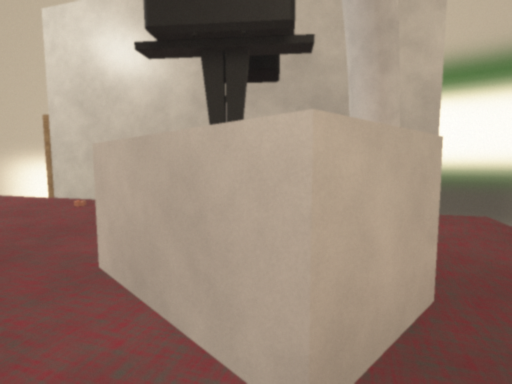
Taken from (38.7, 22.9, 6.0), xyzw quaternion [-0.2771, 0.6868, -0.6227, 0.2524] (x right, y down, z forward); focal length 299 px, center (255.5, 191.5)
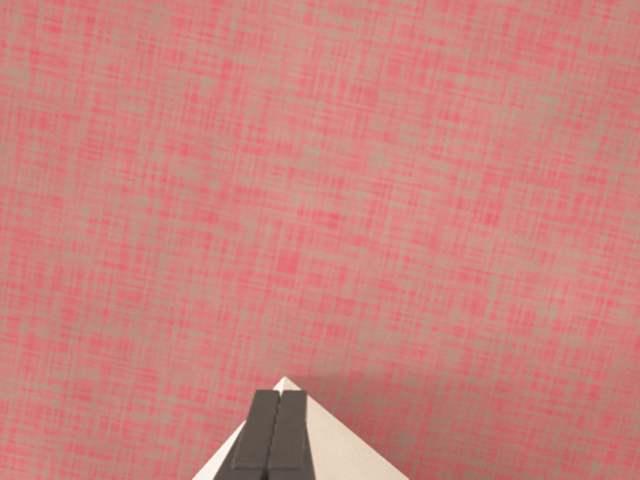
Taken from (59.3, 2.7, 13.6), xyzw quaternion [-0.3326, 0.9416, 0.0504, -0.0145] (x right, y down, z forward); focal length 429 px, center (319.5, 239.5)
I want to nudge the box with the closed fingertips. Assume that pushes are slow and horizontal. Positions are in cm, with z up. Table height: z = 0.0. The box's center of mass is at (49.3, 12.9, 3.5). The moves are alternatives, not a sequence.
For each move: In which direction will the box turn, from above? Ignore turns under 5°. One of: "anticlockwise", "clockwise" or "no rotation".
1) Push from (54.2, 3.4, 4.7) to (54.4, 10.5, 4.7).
anticlockwise
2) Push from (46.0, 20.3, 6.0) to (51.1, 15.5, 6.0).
clockwise
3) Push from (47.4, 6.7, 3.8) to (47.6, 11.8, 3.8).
clockwise
